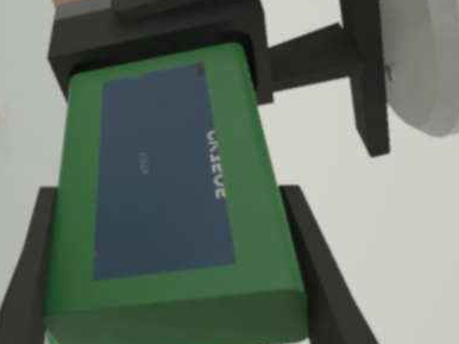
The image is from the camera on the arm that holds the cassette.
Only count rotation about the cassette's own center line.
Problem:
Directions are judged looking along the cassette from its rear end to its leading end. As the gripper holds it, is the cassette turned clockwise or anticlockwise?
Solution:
Anticlockwise

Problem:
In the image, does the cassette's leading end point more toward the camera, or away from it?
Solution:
Away

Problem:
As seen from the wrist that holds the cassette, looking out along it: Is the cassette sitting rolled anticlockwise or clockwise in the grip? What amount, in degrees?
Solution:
13° anticlockwise

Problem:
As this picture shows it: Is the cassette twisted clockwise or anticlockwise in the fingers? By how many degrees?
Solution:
13° anticlockwise

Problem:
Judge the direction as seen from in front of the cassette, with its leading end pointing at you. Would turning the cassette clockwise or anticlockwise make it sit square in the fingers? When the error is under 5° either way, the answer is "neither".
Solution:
Anticlockwise
